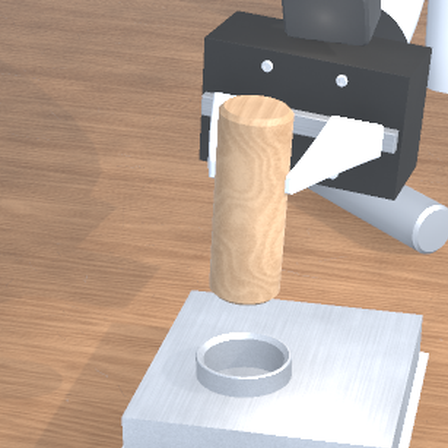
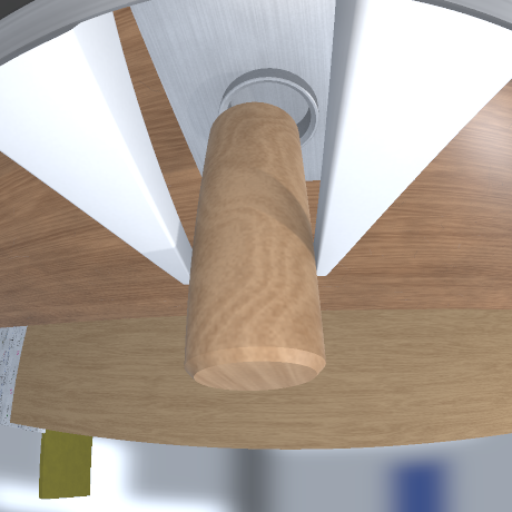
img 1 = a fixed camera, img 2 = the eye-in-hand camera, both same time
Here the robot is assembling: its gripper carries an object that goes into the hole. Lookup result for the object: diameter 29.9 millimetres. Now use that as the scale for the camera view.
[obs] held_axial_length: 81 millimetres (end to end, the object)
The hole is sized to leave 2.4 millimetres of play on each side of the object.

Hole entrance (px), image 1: x=244, y=353
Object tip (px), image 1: x=244, y=290
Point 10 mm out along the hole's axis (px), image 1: x=244, y=333
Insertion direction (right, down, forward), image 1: [-0.04, 0.84, 0.54]
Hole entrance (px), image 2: x=268, y=120
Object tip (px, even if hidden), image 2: x=254, y=135
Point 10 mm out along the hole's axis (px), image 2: x=266, y=133
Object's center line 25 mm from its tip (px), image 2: x=253, y=184
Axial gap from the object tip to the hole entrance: 25.0 mm
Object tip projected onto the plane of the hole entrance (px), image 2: x=259, y=101
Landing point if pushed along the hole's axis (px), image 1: x=244, y=342

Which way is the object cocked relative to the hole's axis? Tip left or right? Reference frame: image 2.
Left

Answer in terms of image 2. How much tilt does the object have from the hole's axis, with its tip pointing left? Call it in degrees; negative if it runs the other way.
3.5

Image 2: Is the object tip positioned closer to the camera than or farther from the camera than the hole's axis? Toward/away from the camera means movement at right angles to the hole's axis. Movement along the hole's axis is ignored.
Closer

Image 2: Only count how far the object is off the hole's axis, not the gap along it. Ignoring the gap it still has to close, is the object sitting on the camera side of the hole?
Yes
